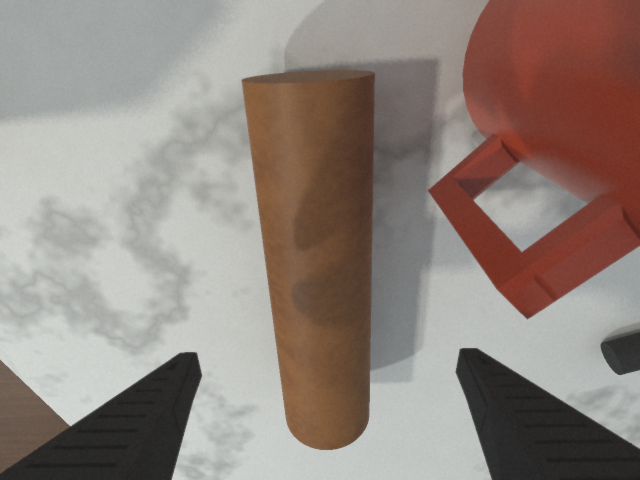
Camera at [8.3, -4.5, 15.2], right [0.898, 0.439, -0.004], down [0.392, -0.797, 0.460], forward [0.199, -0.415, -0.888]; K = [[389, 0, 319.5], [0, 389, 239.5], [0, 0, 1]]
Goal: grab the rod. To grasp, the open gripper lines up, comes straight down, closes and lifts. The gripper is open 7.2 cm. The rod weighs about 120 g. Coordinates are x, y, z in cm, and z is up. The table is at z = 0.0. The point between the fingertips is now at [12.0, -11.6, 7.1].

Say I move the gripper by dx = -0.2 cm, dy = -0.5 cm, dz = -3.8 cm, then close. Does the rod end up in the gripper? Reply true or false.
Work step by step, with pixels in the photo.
Open fingertips: [218, 294] and [412, 291]
Their height above the table: 3.3 cm
Way in: clear.
The fingers overlap it by 0.8 cm from their tips.
They meet a corner or a slope.
That's too steep for friction to hold.
Answer: false
